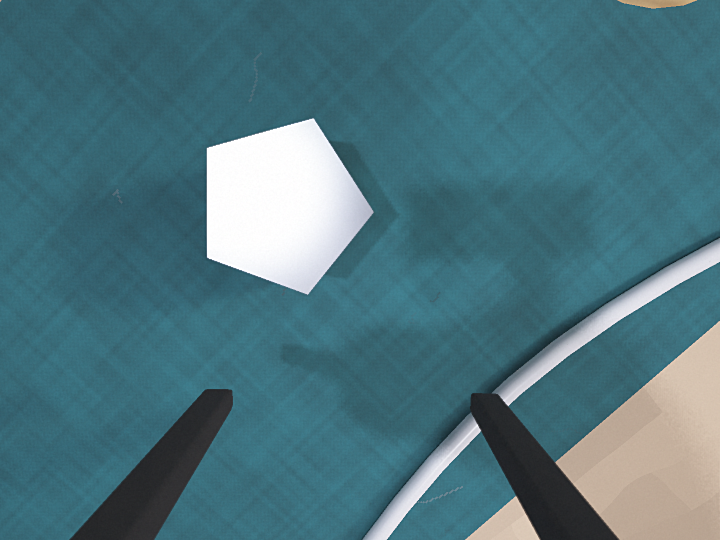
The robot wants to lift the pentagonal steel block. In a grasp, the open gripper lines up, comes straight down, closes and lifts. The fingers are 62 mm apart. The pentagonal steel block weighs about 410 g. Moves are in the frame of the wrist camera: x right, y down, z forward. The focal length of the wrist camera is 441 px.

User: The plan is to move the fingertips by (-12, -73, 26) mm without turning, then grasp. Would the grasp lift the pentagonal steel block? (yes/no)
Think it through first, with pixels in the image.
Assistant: Open fingertips: (218, 146) and (412, 150)
Their height above the table: 9 mm
Way in: clear.
The fingers overlap it by 28 mm from their tips.
They meet a corner or a slope.
That's too steep for friction to hold.
Answer: no
